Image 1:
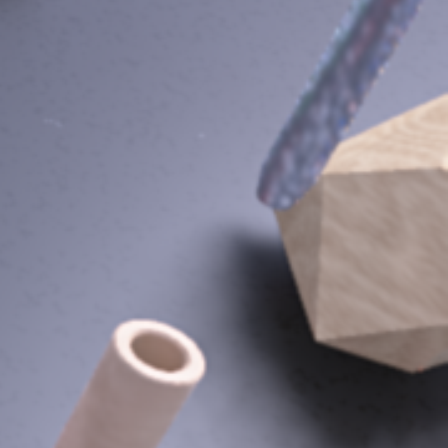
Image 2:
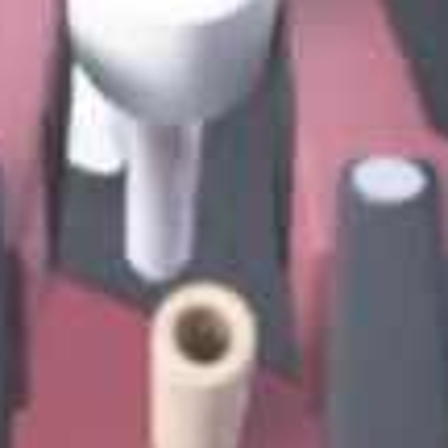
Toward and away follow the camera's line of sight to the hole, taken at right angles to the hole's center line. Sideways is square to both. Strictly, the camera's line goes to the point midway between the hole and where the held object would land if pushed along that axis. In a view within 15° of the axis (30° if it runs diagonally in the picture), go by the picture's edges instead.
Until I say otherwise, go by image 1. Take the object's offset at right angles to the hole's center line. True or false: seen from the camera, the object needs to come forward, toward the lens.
True

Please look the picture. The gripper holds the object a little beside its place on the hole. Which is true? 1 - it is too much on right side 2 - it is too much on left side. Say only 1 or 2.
1

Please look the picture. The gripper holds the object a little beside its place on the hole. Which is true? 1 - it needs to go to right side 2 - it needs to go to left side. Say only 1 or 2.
2

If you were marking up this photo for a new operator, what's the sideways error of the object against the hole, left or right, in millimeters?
Right, 3.0 mm
